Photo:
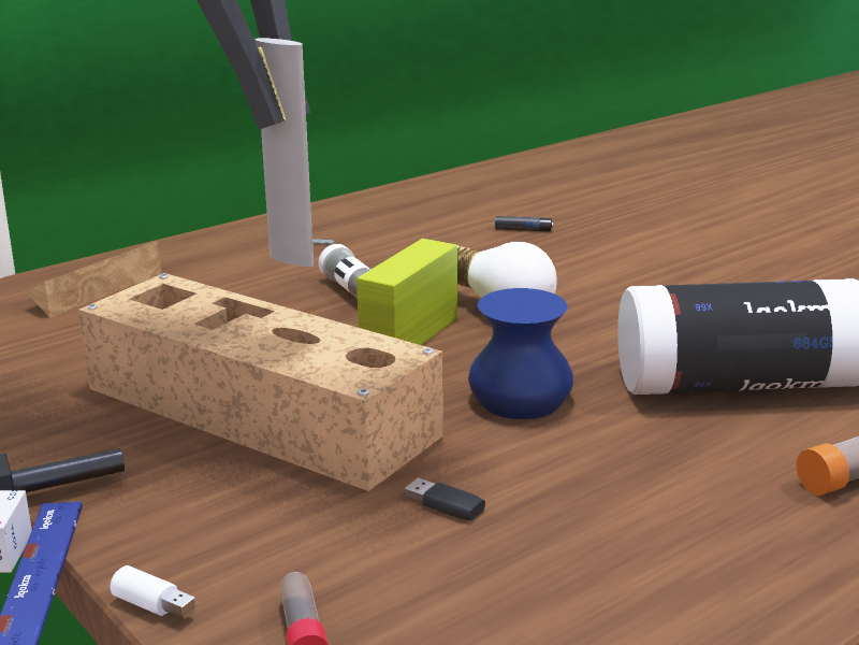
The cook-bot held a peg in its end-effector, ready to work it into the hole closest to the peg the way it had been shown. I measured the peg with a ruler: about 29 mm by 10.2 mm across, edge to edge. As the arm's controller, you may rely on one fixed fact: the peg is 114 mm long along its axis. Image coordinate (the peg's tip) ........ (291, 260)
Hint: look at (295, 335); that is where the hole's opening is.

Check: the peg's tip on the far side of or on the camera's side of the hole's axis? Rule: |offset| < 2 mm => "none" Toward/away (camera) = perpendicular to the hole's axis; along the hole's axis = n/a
none
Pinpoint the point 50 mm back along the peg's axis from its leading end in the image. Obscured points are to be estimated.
(286, 168)
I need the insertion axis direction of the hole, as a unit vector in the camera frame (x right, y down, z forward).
[0.01, 0.91, 0.41]
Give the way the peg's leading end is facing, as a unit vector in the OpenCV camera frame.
[0.01, 0.91, 0.41]
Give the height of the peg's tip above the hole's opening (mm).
43.4 mm
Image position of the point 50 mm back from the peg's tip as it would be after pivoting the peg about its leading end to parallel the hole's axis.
(286, 168)
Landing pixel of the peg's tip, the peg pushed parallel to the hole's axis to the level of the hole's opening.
(296, 335)
